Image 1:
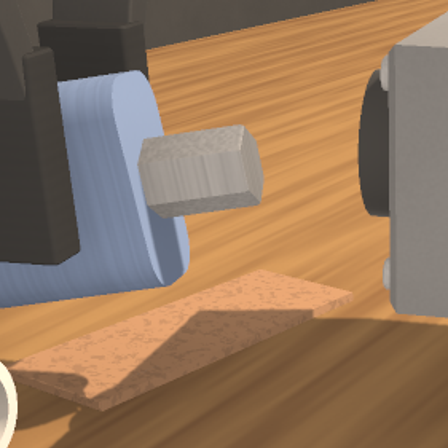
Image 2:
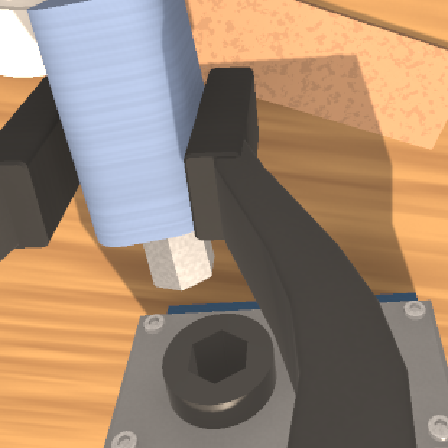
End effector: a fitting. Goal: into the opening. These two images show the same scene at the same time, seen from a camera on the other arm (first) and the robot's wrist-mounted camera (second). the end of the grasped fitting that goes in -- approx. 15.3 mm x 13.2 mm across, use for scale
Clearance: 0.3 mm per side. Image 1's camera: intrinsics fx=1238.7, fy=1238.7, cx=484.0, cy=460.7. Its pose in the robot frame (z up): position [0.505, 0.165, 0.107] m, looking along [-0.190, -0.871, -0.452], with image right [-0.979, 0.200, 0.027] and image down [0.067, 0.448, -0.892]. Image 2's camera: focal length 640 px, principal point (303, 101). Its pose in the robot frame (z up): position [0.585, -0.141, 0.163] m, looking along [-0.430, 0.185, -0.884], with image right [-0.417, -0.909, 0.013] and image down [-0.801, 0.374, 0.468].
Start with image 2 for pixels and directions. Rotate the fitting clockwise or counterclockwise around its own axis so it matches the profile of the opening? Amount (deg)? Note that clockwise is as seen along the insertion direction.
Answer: clockwise, 4°

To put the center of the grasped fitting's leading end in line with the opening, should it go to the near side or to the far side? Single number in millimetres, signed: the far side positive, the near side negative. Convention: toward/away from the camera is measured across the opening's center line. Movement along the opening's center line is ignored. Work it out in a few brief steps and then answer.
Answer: Image 2: tip at (185, 272), opening at (218, 355)
Image 1: tip at (252, 164), opening at (376, 143)
Let g be the gap along the axis, d the offset away from image 2's camera, and s the offset to the right in image 2
s ≈ -3.9 mm
In image 2 it looks 19.3 mm out along the axis: 0.66 g + 0.75 d + 0.01 s = 19.3
In image 1 it looks 23.2 mm out along the axis: 0.97 g + 0.01 d - 0.24 s = 23.2
Solving: g = 22.9 mm, d = 5.6 mm
Final answer: -5.6

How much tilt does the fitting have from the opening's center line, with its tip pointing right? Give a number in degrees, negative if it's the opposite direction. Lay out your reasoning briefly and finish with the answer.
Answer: Tip at (185, 272)
50 mm back along its center line: (131, 67)
If it were straight, that would be at (148, 79)
The difference has a component of 15.9 px left
At about 5.08 px/mm, that's 15.9 / 5.08 = 3.1 mm
Its tail end leans asin(3.1 / 50) = 4° that way, so its tip points right
Final answer: 4

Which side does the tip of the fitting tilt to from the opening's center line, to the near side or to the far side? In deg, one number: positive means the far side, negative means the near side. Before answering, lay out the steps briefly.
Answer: If it were straight, the fitting would be seen about 49° from end-on
It's seen about 60° from end-on
Its tail end leans 60 - 49 = 11° to the far side, so its tip points to the near side
Final answer: -11
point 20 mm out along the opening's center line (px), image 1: (274, 136)
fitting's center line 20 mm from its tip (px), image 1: (151, 179)
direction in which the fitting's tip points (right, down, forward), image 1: [0.99, -0.11, -0.12]
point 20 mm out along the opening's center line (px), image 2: (207, 294)
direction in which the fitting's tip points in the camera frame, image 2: [0.17, 0.94, 0.30]
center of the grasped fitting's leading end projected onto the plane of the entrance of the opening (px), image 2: (199, 342)
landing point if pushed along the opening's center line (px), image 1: (369, 173)
